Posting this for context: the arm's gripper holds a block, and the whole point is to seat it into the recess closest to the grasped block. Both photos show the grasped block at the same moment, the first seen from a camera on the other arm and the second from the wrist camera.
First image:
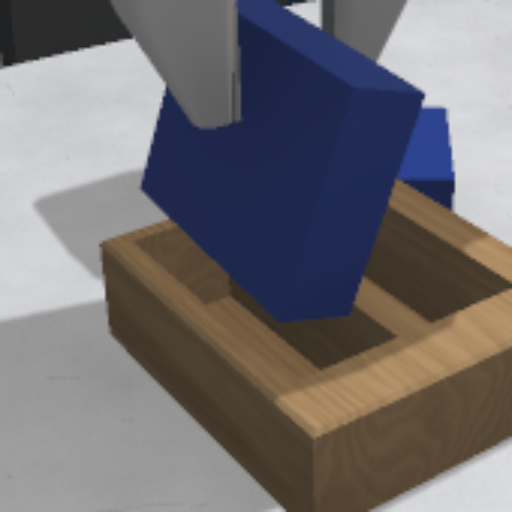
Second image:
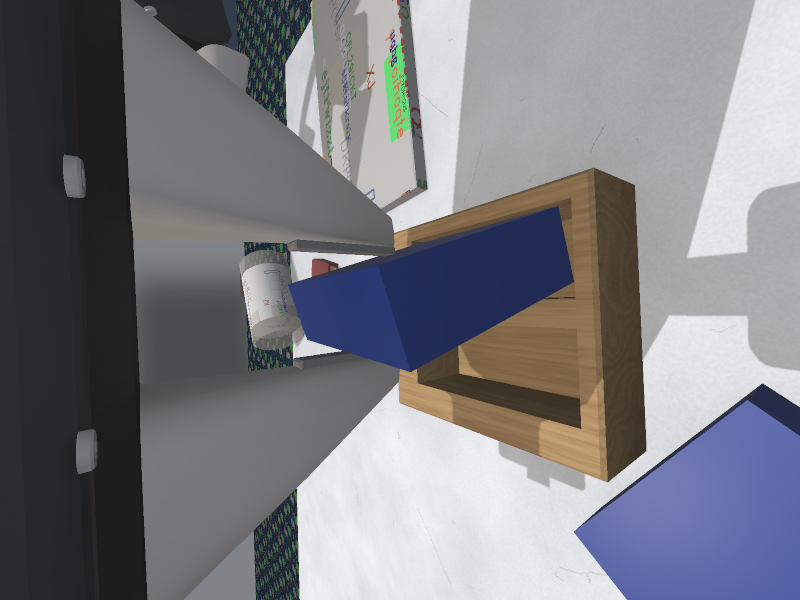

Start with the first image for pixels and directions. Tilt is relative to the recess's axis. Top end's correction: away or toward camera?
toward

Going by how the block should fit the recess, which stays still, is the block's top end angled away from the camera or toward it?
The top end is angled 5 degrees away from the camera.

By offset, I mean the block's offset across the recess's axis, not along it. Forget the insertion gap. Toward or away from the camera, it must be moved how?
Toward the camera

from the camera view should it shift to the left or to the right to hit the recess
to the right

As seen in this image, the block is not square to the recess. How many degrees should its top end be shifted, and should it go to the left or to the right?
17 degrees, to the left

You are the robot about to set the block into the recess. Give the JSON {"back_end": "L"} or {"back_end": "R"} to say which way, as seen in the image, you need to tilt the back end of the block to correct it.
{"back_end": "L"}
